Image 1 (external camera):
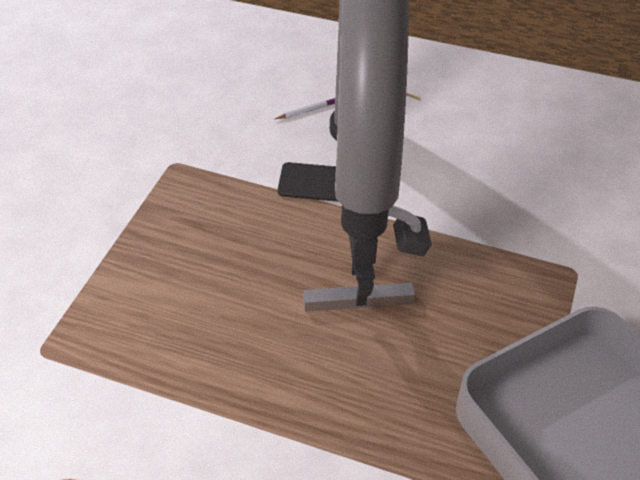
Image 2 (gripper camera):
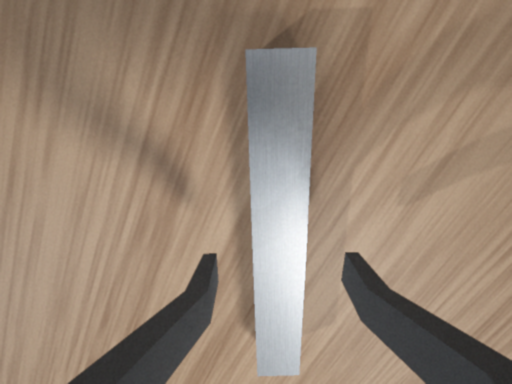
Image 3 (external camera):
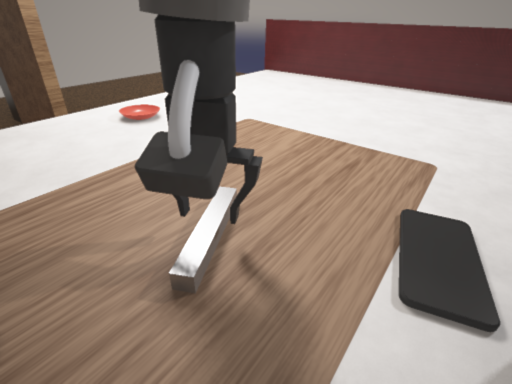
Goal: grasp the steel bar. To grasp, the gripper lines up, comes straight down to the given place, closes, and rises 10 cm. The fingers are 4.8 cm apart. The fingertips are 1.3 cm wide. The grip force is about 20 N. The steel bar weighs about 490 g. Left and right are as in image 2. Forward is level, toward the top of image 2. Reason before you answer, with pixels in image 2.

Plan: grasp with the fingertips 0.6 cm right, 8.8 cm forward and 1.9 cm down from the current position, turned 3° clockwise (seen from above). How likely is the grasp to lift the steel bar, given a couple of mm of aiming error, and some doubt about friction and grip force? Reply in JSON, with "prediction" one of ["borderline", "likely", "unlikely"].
Open fingertips: (230, 5) and (375, 13)
Their height above the table: 0.8 cm
Way in: clear.
Between the pads: nothing. They close 0.6 cm to the side of it.
Answer: {"prediction": "unlikely"}
